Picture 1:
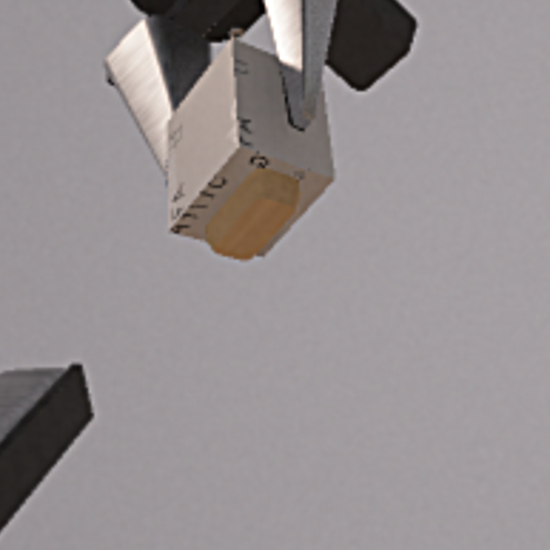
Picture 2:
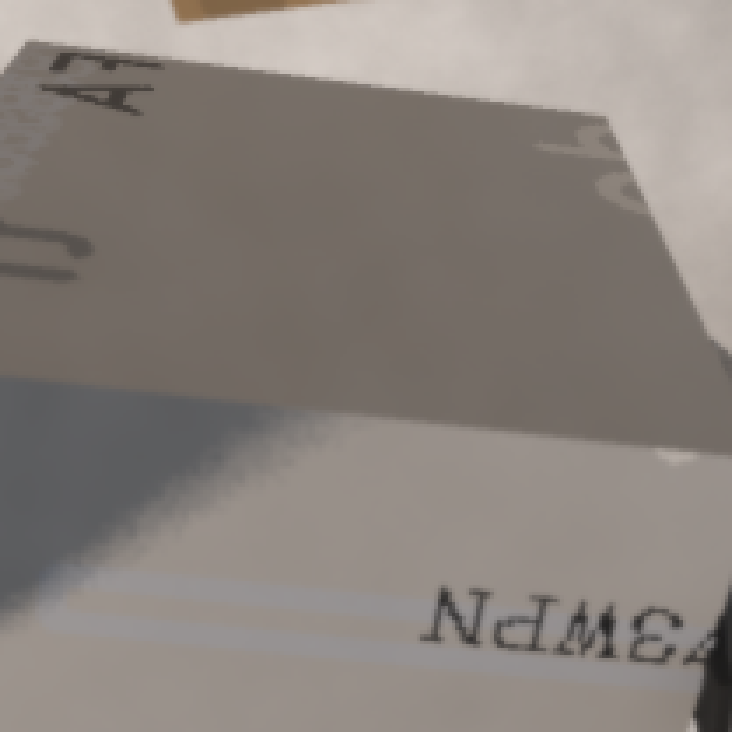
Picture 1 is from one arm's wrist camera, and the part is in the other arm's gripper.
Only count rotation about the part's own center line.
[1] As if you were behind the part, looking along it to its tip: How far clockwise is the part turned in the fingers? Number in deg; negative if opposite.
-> 8.5

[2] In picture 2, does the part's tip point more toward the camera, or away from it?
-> Away
